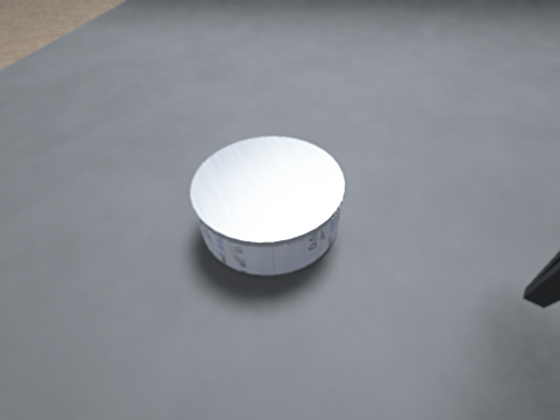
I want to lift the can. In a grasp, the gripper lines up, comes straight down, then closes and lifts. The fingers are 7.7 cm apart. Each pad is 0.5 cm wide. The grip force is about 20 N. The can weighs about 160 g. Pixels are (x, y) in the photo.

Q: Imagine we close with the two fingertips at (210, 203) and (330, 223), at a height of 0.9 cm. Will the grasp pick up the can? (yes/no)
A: no
